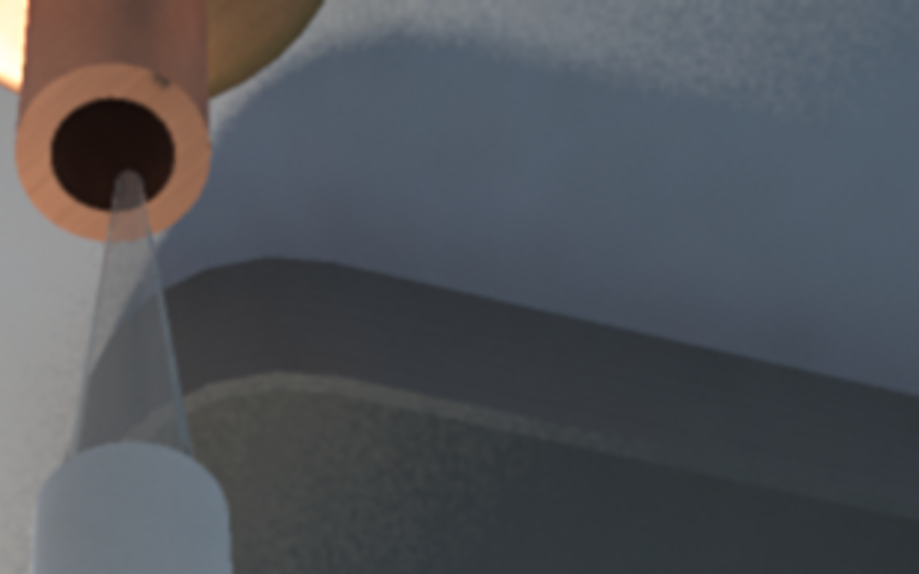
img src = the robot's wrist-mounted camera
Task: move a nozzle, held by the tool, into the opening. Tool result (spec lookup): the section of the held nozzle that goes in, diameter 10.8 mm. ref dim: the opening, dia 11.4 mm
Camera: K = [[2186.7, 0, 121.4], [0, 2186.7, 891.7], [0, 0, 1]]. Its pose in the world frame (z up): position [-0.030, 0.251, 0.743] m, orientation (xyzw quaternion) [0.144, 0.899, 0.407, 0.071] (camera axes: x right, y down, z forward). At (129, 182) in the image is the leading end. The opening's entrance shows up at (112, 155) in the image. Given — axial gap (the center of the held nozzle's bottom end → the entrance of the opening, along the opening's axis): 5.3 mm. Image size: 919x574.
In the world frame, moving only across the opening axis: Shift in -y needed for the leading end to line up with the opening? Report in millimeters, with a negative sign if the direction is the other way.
0.0
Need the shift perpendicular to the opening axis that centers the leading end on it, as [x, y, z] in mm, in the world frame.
[1.6, 0.0, 0.0]
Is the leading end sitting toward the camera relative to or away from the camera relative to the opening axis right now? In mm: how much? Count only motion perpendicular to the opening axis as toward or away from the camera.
Toward, 0.5 mm
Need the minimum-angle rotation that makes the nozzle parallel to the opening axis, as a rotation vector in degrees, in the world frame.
[-1, 1, 0]
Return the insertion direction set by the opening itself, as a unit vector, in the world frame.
[0.00, 0.00, -1.00]
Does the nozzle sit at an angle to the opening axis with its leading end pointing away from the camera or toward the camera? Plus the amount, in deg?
Away, 1°
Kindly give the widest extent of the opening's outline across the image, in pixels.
126 px
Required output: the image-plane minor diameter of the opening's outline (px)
114 px
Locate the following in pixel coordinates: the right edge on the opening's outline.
(175, 157)
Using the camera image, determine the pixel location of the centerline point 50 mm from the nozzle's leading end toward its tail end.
(130, 542)
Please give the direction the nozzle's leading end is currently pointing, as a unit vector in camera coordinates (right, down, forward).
[0.00, -0.74, 0.67]
